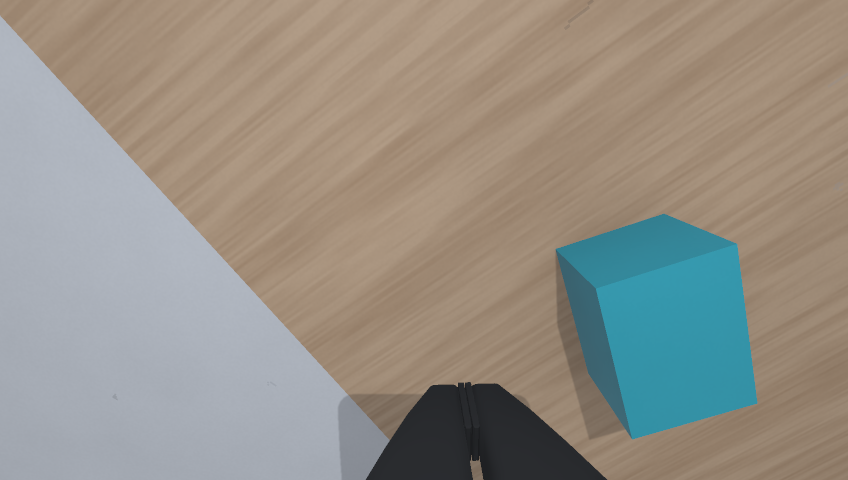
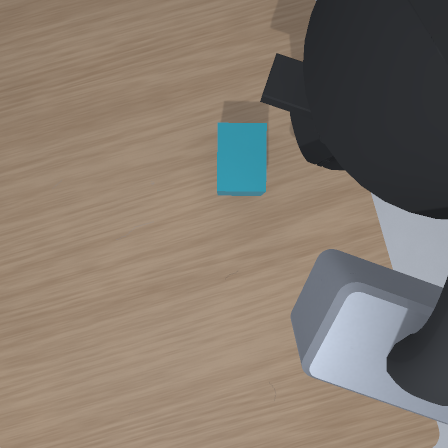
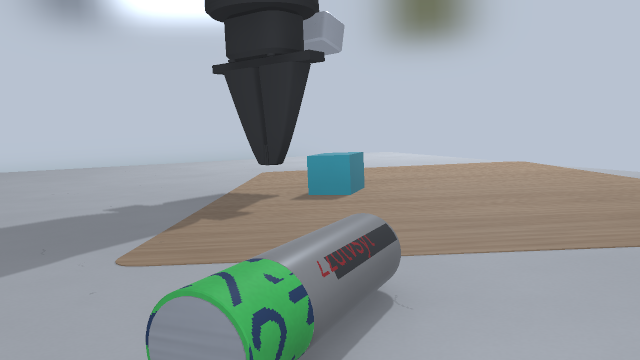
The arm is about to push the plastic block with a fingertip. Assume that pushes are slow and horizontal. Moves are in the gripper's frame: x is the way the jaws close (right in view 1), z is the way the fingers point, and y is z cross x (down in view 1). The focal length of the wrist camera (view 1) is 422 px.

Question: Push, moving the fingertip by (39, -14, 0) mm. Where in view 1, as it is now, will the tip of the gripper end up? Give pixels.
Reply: (643, 339)

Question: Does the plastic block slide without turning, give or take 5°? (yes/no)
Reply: yes

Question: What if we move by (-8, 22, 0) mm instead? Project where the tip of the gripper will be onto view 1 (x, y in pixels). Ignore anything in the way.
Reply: (431, 475)

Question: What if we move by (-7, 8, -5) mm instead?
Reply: (434, 444)

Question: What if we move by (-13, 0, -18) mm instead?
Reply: (405, 464)
